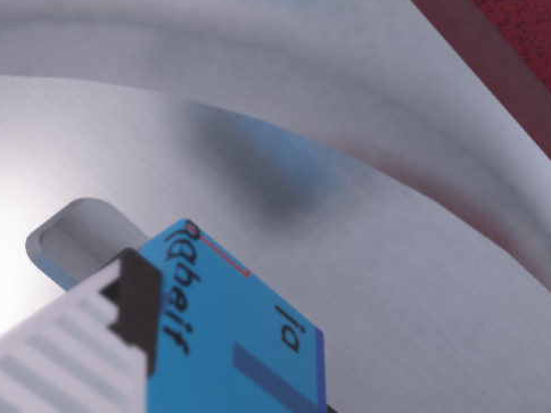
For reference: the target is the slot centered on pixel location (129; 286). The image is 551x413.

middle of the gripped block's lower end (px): (223, 297)
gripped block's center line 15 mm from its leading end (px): (212, 388)
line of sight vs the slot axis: 50°
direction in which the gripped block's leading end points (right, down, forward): [0.14, -0.49, 0.86]
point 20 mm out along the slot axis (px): (94, 377)
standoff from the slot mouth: 15.7 mm
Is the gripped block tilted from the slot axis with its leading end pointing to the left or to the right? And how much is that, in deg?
left, 4°
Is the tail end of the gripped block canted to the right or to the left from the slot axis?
right
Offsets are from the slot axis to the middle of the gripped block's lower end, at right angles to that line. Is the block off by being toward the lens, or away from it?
Toward the lens, 22.7 mm.
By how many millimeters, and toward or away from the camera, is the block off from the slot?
22.7 mm toward the camera.
